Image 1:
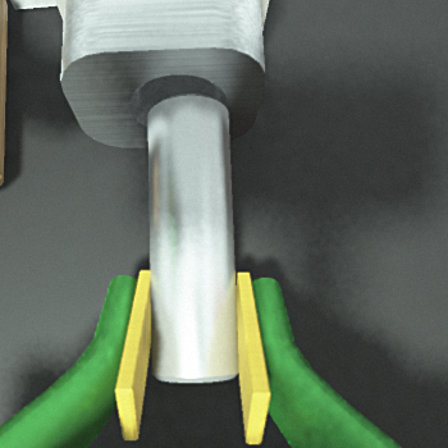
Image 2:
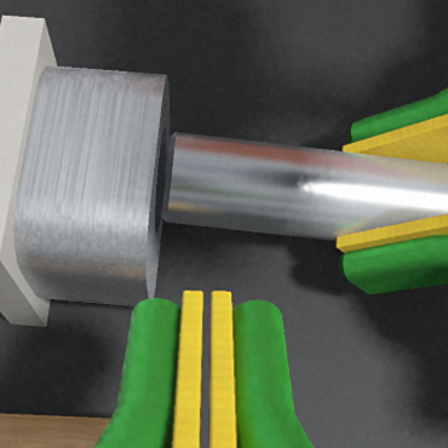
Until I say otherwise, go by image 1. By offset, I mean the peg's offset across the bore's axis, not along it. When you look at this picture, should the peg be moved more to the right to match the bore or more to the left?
left
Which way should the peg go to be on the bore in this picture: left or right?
left
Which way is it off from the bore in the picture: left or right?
Right
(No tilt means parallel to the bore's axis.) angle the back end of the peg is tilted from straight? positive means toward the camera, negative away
-4°
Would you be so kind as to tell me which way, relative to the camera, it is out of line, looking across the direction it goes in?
Away from the camera
